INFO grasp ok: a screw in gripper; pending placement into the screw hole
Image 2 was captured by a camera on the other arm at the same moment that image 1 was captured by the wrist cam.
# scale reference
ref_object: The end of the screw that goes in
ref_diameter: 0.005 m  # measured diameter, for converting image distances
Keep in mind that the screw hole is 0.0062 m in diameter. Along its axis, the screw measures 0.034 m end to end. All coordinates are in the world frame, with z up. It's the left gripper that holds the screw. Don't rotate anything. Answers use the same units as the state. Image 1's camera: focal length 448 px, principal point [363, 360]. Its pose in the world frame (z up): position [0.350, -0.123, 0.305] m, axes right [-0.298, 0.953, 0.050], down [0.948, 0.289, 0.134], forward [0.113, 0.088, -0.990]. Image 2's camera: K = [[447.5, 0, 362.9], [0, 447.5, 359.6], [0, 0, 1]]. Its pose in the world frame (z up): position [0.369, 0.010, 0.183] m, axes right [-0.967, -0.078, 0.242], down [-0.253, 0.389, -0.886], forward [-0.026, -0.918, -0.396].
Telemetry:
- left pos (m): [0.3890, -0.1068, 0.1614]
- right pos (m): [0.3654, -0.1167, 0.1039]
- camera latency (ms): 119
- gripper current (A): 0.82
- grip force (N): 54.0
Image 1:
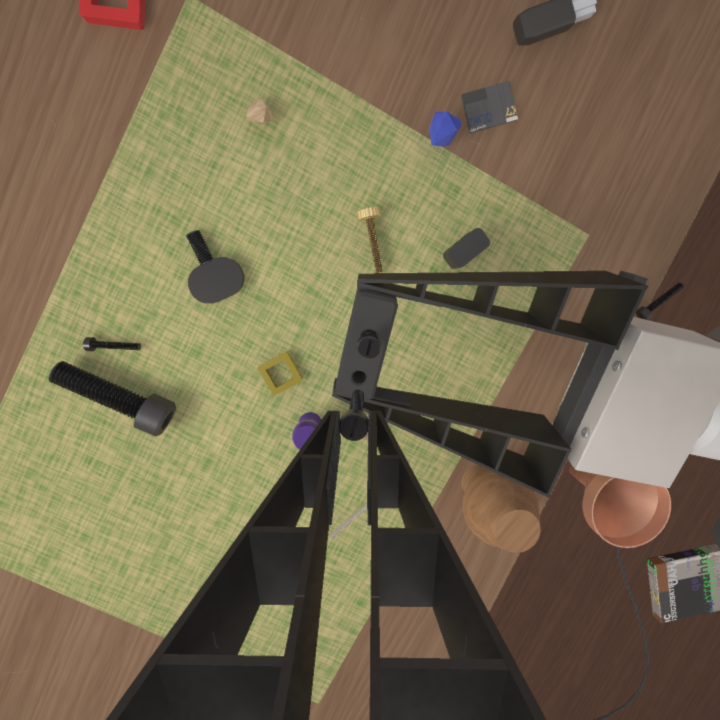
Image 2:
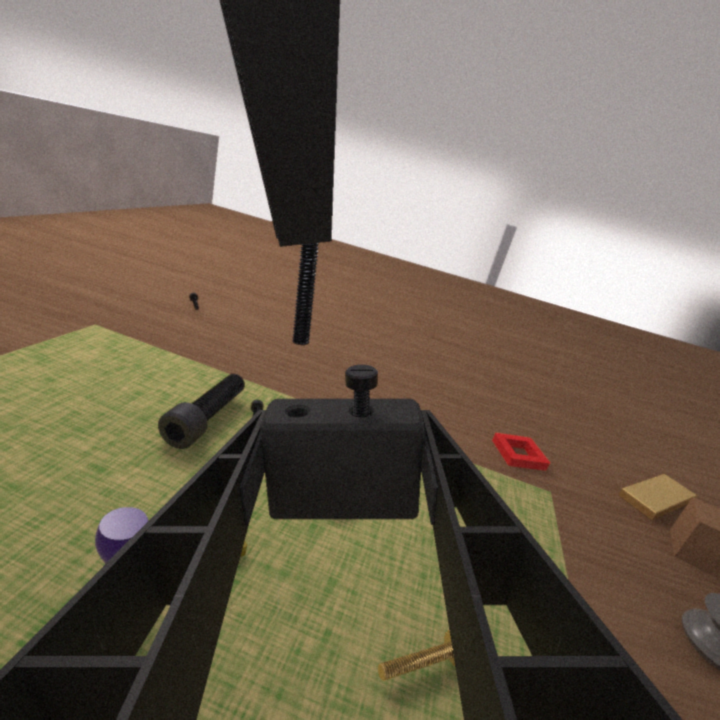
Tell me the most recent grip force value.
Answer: 54.0 N

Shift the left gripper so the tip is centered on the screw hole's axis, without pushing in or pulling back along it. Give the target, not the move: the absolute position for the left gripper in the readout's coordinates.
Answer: [0.3910, -0.1065, 0.1609]
